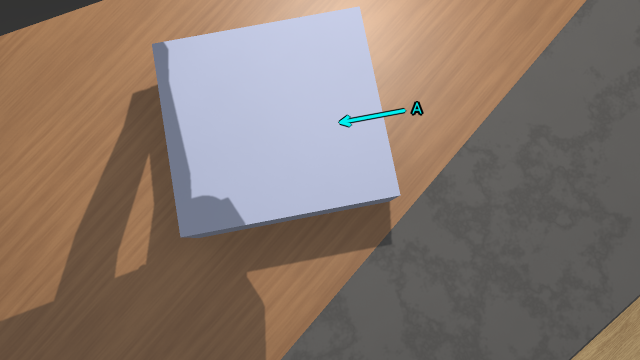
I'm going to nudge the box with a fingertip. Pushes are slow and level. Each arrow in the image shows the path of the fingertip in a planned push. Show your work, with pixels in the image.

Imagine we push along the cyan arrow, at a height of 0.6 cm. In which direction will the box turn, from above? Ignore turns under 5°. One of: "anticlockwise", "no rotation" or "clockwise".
Center of mass: [276, 126]
Path: [403, 110] to [340, 122]
Looking along the push, its line passes 0.2 cm left of the center of mass.
That leaves almost no lever to turn it.
Answer: no rotation
